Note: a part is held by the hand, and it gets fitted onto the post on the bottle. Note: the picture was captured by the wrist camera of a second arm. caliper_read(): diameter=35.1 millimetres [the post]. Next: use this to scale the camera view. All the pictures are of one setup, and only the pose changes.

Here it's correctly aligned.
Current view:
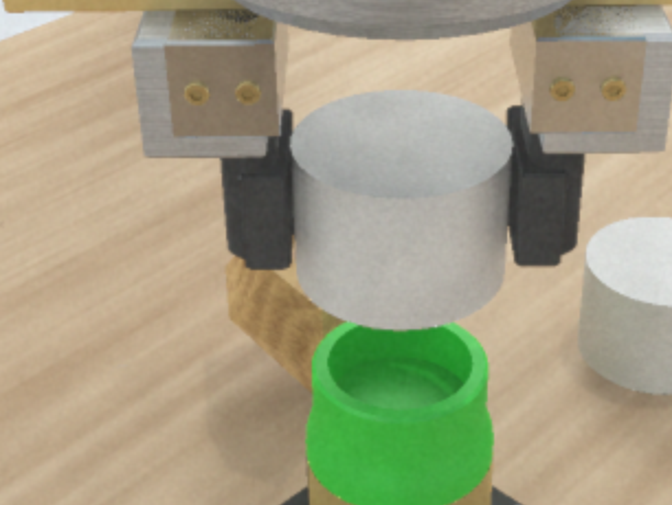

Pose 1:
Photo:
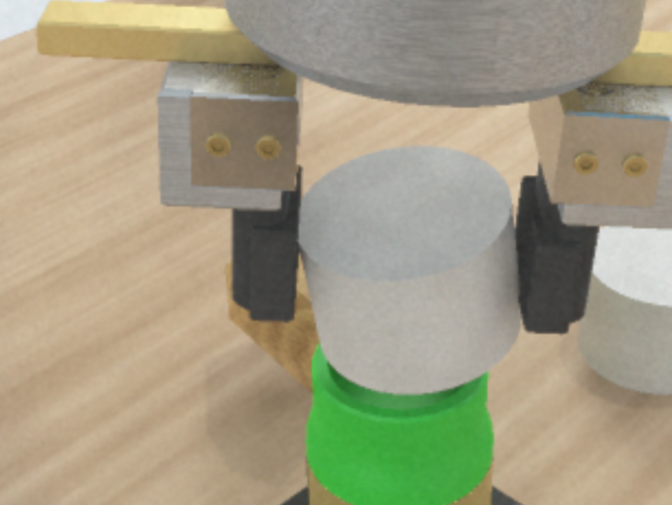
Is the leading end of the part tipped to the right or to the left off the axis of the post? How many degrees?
Right, 7°
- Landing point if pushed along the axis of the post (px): (419, 366)
